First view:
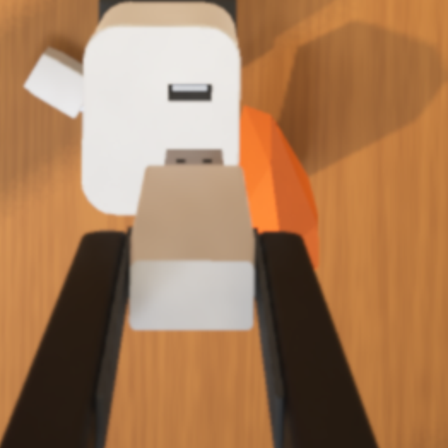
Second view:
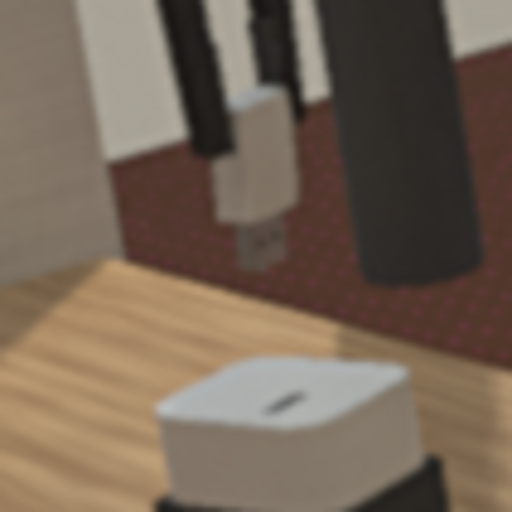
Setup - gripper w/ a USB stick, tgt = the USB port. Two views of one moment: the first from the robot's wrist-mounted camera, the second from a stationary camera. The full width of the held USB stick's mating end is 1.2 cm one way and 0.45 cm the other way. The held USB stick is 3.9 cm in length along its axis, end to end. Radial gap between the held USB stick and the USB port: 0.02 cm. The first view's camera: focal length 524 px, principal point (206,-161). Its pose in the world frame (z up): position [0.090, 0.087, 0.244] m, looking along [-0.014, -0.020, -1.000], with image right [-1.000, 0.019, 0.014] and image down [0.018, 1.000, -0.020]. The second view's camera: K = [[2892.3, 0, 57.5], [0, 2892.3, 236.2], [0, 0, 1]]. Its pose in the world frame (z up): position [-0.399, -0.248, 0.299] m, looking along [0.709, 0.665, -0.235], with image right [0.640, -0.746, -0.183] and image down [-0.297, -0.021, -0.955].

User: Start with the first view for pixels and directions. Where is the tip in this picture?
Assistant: (194,159)
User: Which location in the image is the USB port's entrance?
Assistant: (189,92)
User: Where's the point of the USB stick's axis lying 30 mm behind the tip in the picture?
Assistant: (192,254)
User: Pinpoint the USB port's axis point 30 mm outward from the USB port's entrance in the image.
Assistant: (187,155)
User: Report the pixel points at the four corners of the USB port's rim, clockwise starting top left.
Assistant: (167,83), (212,83), (212,101), (167,101)
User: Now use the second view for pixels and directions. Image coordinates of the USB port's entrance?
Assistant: (285,403)
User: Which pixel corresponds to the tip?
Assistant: (263,261)
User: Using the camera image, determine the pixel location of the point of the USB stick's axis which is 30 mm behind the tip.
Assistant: (251,134)
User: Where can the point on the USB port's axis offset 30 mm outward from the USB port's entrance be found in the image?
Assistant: (264,279)
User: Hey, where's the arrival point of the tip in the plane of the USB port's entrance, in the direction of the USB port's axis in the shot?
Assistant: (288,406)
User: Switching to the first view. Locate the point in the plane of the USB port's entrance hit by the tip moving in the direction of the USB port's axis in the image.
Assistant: (195,85)
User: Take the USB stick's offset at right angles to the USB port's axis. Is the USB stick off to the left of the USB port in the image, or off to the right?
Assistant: It's off to the right.
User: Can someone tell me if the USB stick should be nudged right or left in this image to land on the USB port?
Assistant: It should be nudged left.
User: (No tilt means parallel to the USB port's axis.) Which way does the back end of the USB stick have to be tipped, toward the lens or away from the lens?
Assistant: Away from the lens
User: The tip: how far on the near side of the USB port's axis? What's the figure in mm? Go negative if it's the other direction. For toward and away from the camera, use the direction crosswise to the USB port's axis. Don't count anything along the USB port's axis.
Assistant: +2.0
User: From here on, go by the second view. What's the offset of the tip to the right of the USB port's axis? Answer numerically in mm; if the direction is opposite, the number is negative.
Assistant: +0.5
